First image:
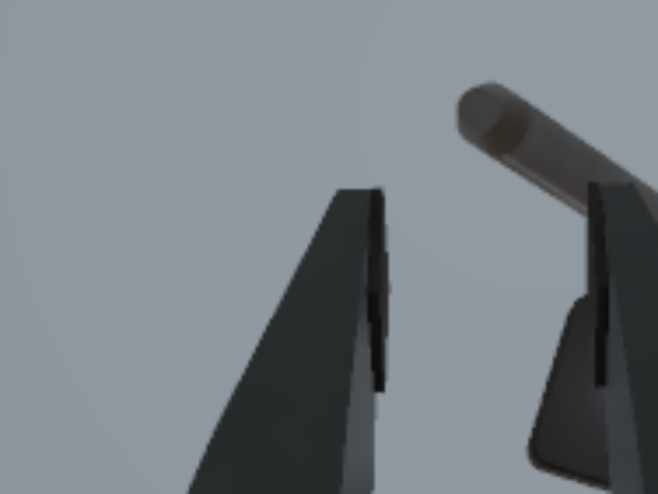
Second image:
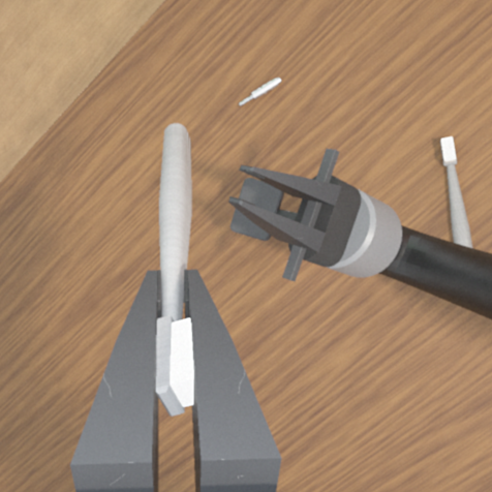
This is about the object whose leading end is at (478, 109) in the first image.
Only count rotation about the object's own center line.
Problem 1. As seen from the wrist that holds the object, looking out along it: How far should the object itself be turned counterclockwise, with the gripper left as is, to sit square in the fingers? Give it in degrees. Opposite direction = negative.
-20
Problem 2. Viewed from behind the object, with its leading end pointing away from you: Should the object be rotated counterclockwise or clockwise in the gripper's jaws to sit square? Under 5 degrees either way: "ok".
clockwise
